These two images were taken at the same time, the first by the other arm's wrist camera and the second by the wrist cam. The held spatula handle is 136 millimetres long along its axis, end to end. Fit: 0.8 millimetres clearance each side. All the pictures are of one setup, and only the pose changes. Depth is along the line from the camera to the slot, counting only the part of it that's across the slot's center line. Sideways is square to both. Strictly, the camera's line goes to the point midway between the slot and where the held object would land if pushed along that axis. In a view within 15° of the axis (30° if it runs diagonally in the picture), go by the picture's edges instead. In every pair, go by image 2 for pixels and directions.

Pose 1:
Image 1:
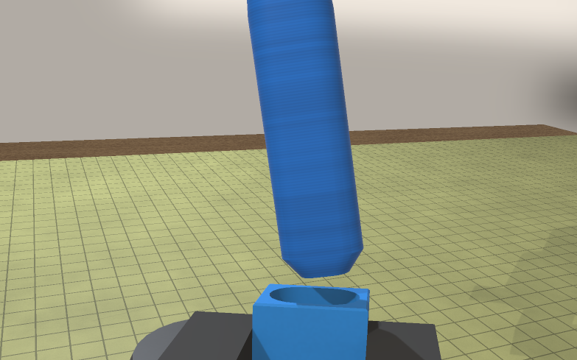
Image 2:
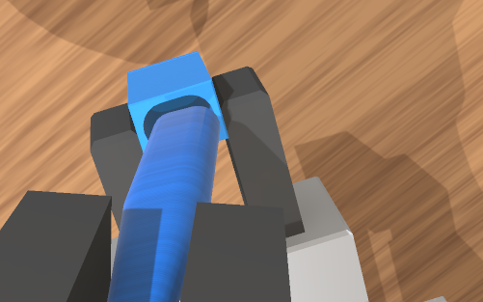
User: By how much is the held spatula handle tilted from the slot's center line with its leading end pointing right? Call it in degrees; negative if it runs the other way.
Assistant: 9

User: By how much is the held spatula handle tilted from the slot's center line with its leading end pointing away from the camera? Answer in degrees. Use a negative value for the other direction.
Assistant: 0

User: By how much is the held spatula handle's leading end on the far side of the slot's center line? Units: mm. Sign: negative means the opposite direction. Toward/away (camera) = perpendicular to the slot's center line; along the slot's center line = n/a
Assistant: -0.2

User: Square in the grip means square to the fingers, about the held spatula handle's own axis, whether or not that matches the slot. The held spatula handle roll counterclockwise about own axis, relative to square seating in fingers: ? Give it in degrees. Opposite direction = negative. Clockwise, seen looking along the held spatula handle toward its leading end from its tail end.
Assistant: 18

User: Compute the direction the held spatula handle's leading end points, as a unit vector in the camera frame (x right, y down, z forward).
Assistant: [0.08, -0.28, 0.96]

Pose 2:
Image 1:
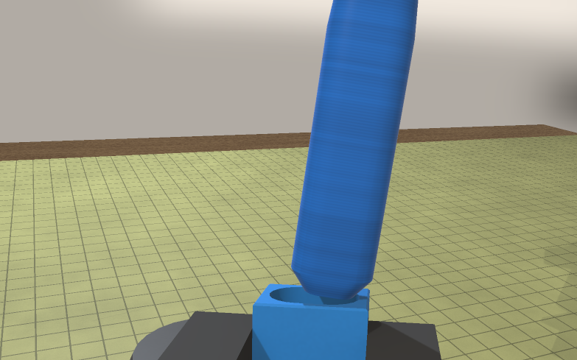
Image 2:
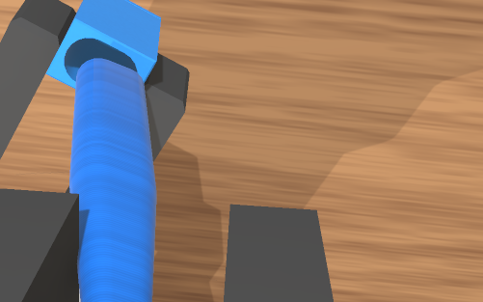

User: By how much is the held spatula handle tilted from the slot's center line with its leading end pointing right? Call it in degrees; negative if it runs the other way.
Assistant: -7

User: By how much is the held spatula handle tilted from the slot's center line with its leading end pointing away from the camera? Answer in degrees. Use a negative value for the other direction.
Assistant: -3

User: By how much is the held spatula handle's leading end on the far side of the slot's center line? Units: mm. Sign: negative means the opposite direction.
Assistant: 0.9

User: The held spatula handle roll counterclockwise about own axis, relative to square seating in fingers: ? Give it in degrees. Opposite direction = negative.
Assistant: -25

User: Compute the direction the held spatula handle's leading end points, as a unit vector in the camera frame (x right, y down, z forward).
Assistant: [-0.10, -0.44, 0.89]

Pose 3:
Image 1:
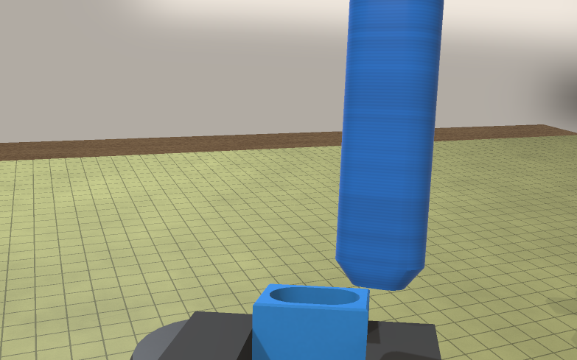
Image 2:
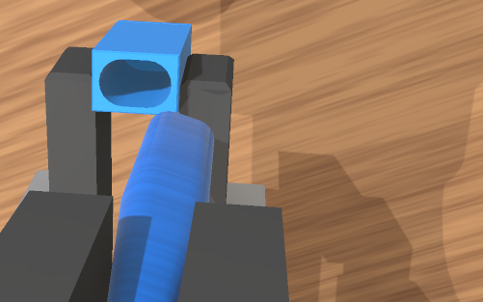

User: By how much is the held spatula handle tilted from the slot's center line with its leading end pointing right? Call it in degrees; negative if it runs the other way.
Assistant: -1

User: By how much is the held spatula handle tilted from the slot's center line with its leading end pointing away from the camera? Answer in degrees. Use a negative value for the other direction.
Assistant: 2

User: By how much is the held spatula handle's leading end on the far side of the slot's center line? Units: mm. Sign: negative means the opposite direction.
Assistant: 4.9

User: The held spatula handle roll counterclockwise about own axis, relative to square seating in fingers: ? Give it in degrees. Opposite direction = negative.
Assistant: -16

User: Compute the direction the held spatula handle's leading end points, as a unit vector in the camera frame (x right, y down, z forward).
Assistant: [0.06, -0.26, 0.97]

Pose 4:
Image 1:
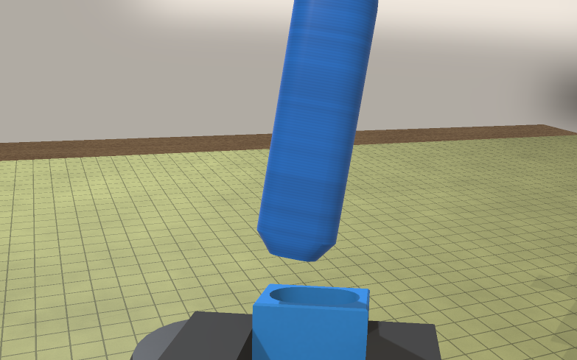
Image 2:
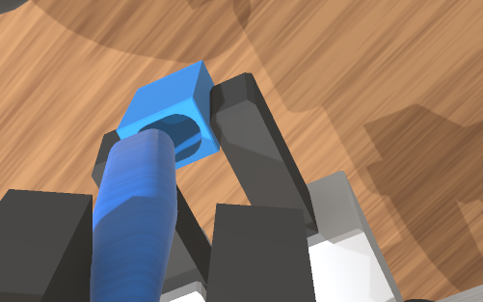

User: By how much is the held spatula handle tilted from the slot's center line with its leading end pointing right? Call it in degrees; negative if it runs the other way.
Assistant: -4

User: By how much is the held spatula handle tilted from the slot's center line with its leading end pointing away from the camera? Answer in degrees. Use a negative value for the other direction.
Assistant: 7

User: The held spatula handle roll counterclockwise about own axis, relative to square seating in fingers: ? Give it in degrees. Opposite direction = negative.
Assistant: 24

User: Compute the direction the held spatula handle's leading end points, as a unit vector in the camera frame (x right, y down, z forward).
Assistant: [-0.03, -0.18, 0.98]

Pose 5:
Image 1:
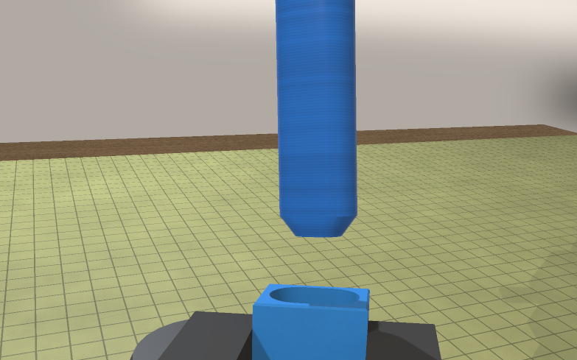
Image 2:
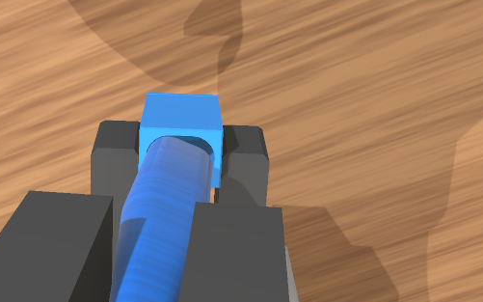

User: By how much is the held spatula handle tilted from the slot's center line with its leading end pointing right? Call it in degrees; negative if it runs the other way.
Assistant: 3

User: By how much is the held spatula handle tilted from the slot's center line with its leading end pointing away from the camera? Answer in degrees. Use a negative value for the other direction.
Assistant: 4

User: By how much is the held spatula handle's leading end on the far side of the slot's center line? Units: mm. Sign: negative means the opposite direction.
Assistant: -3.6

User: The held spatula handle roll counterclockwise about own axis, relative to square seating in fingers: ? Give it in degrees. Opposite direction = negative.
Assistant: -20

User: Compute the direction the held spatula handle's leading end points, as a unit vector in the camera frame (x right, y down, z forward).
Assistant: [0.05, -0.16, 0.99]
